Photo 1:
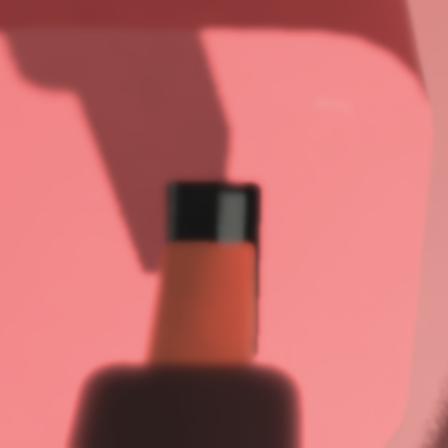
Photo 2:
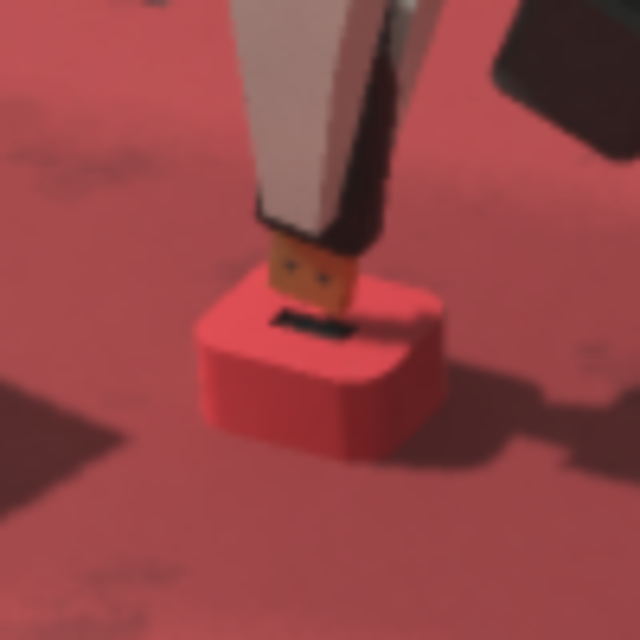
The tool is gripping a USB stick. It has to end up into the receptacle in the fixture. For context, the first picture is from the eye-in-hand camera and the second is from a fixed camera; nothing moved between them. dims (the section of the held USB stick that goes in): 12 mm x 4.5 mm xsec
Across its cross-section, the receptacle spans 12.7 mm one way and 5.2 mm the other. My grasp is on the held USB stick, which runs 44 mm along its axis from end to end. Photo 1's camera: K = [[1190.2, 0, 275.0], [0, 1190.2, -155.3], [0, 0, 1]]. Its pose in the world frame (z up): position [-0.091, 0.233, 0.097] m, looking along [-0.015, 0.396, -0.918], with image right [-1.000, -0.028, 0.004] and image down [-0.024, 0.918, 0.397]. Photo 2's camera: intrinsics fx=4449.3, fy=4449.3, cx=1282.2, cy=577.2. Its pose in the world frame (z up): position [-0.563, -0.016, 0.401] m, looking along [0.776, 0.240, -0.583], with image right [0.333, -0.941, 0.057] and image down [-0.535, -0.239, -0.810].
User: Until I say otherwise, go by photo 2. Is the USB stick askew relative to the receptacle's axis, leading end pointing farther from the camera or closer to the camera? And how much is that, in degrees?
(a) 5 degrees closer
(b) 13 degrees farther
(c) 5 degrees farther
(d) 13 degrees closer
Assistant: c

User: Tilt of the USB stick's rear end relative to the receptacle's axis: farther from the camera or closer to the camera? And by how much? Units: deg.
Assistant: closer, 5 degrees

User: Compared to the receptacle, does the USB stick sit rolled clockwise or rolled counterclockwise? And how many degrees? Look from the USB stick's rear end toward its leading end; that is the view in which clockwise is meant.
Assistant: counterclockwise, 1 degree

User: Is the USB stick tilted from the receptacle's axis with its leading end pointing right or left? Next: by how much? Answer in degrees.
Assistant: left, 9 degrees

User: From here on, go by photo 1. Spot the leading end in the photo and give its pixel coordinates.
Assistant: [209, 345]

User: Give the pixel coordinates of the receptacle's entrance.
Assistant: [213, 273]

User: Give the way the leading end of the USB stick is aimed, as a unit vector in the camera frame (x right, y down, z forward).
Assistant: [0.00, -0.24, 0.97]

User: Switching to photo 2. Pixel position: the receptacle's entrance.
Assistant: [313, 325]

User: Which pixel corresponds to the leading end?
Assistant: [310, 296]

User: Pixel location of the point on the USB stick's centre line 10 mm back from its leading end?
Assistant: [316, 240]

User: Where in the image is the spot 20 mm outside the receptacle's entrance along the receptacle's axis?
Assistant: [304, 207]

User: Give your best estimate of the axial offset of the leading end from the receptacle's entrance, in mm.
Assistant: 4.9 mm

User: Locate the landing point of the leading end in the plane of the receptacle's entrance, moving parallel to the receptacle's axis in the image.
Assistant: [313, 325]

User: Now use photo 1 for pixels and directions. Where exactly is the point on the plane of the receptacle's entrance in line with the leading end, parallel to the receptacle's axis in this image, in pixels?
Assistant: [213, 274]
